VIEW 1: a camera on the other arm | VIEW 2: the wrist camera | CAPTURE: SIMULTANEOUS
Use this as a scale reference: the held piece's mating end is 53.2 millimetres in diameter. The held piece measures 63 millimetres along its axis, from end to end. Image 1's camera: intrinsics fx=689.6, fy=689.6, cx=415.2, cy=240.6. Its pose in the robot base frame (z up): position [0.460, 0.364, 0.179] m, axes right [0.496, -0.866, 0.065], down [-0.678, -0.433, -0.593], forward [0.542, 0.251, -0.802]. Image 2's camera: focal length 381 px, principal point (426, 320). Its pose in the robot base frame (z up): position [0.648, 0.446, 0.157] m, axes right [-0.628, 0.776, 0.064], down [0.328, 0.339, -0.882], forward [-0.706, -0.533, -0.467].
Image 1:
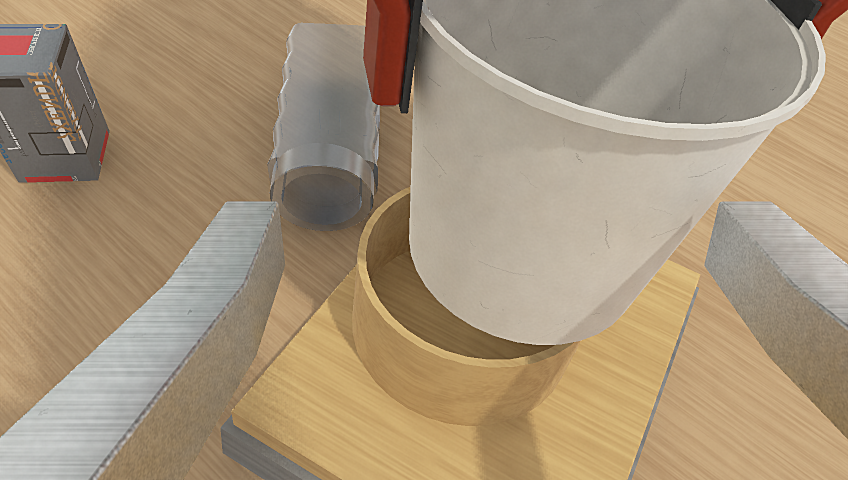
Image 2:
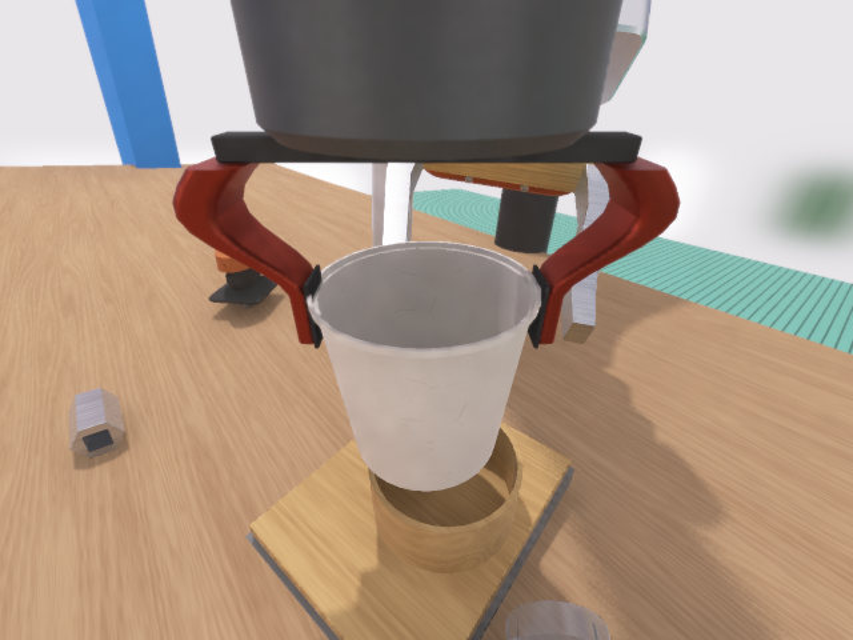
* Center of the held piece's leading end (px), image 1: (523, 247)
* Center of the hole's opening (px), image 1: (479, 261)
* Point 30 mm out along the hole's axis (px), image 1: (506, 170)
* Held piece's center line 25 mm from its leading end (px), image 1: (552, 167)
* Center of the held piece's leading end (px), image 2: (426, 428)
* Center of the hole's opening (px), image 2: (444, 455)
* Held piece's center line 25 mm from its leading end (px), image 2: (425, 379)
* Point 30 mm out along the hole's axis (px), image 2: (446, 399)
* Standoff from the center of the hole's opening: 10.1 mm
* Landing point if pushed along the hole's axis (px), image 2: (426, 445)
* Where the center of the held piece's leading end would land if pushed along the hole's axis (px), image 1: (513, 274)
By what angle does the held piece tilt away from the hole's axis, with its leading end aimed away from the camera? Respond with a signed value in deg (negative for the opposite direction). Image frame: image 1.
0
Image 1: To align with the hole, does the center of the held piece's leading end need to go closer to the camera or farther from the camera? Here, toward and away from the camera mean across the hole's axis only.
Farther
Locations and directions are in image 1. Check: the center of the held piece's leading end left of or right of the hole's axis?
Right
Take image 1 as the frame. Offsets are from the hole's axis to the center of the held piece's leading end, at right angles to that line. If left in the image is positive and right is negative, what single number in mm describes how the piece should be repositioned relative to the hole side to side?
+8.7 mm
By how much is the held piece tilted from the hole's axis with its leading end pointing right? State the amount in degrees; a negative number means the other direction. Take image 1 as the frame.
0
